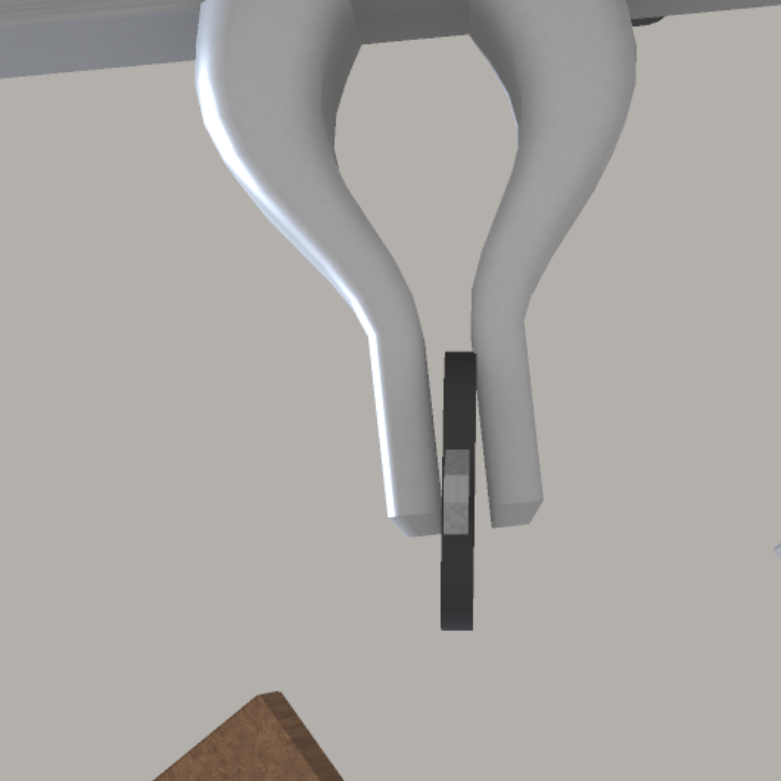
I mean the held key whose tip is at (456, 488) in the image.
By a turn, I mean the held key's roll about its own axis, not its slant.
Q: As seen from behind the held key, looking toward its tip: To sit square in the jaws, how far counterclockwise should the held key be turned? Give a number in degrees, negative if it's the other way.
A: -7
